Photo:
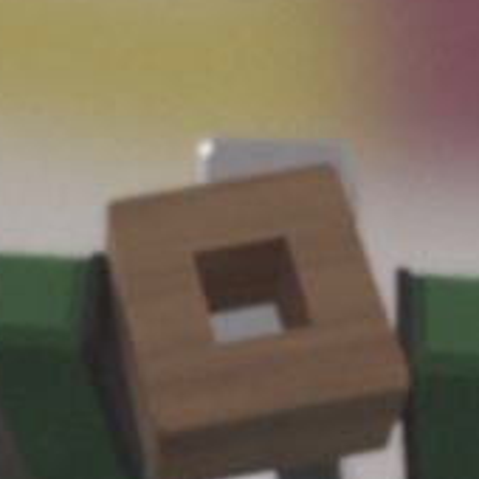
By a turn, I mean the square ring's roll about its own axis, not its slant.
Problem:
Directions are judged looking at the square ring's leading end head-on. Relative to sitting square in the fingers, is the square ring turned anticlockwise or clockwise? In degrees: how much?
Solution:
19° anticlockwise
